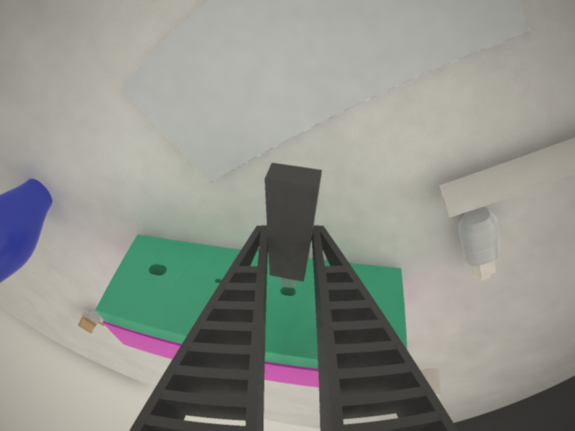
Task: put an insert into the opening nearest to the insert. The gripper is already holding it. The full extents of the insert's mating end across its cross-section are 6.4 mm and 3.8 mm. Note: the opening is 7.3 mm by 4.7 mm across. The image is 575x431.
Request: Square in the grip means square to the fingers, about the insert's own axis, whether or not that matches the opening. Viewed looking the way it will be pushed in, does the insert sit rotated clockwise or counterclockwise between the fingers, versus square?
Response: clockwise
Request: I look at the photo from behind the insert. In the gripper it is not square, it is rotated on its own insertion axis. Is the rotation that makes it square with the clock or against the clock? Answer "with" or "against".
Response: against
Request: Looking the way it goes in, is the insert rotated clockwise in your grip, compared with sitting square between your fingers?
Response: Yes
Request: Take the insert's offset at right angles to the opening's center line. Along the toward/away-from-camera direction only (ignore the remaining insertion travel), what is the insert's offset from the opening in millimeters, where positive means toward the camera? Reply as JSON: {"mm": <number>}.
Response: {"mm": 4}
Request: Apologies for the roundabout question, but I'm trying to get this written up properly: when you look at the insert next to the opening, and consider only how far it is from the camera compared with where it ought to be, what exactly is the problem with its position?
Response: It's too close to the camera
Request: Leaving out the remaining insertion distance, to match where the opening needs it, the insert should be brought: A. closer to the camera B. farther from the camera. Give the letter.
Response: B
